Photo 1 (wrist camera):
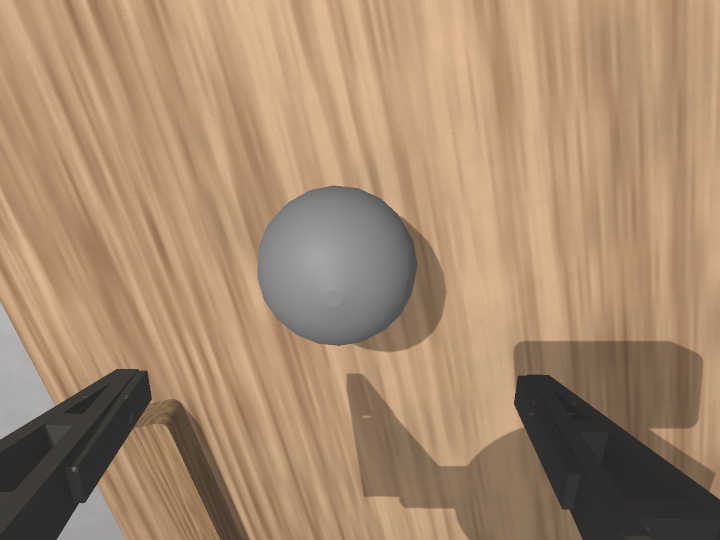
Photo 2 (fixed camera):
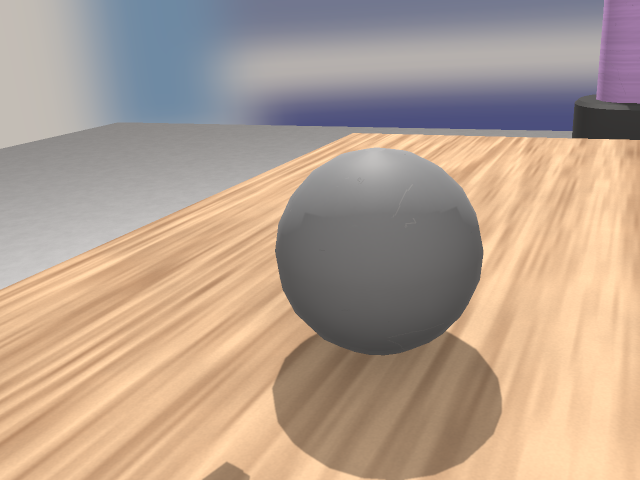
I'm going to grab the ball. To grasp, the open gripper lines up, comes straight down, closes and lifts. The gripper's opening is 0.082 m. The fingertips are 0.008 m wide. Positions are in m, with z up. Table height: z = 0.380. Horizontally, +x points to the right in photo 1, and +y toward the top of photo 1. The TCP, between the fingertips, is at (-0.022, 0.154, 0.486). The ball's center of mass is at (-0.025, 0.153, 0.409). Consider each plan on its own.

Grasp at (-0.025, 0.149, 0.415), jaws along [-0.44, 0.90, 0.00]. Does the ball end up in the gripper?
Yes

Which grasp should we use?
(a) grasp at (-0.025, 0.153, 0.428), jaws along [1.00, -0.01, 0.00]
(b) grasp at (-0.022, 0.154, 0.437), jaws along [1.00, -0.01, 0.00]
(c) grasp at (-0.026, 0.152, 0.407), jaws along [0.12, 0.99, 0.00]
(c)

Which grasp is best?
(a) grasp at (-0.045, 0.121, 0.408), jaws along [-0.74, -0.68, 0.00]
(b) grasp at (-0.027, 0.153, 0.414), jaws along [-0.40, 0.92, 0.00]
(b)

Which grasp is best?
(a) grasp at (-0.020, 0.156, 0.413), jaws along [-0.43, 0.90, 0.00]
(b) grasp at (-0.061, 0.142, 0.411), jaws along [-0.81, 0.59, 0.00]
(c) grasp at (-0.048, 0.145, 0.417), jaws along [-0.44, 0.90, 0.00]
(a)
